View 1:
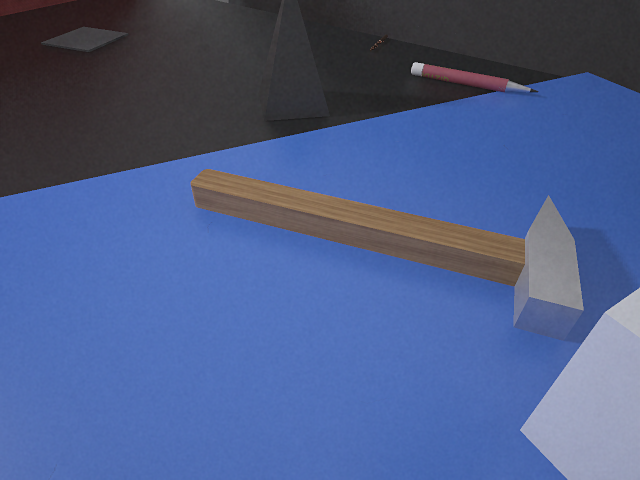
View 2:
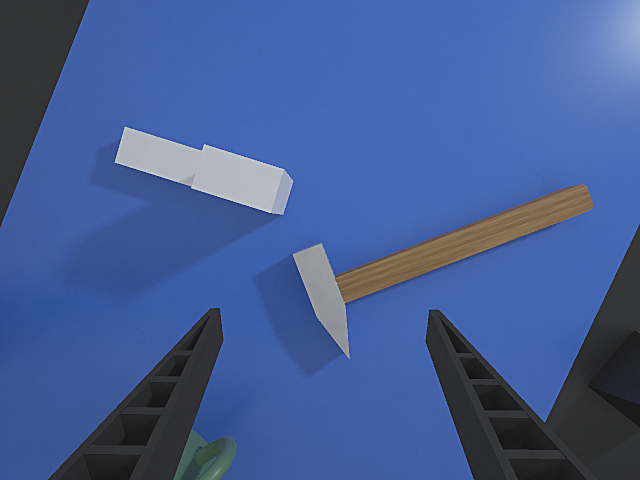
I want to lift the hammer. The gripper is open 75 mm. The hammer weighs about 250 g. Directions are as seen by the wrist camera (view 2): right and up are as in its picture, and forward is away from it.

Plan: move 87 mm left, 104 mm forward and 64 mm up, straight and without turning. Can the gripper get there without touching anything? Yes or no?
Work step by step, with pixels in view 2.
Path of the gripper's tip: [324, 325] to [182, 187]
Height above the table: 148 mm to 41 mm
After 114 mm, a finger hits the stepped block at [272, 205].
Answer: No

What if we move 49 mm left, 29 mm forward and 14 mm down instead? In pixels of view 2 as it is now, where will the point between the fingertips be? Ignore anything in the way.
[210, 343]

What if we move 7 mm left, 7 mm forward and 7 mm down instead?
[305, 340]
